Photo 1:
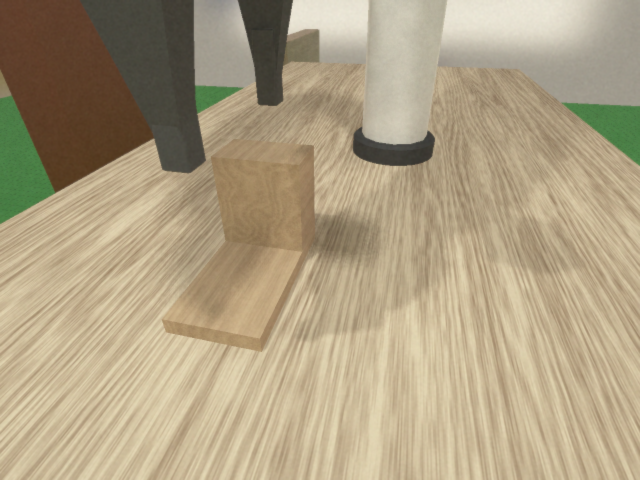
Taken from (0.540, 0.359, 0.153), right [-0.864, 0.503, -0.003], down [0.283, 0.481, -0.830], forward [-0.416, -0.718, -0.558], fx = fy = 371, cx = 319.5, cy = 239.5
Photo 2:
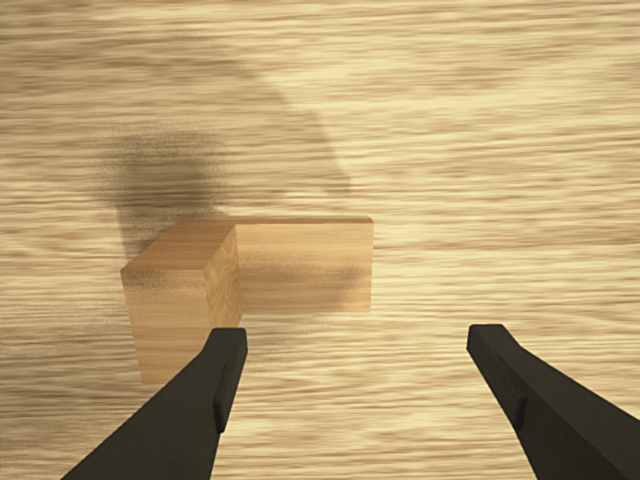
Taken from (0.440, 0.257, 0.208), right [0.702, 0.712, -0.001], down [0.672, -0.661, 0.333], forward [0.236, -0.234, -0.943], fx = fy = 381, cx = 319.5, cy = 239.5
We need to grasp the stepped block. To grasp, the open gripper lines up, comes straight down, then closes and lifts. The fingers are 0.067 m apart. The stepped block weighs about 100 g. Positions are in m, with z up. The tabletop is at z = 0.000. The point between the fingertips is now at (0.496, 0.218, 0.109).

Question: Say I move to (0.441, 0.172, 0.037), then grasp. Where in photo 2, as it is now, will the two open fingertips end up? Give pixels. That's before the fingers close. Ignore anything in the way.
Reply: (125, 240) and (265, 238)

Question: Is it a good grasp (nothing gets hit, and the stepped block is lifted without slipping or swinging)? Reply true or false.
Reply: true

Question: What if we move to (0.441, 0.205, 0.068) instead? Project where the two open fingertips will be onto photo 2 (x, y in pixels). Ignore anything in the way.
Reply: (136, 210) and (313, 207)

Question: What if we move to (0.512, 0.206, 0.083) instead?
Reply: (271, 345) and (444, 342)

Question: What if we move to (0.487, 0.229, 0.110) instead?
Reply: (249, 301) and (479, 298)

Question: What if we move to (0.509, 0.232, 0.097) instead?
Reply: (311, 318) and (512, 315)

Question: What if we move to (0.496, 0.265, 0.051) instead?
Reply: (347, 192) and (508, 190)

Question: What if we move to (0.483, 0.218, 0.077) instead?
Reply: (237, 270) and (414, 267)

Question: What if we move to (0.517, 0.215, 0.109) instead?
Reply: (291, 387) and (501, 384)
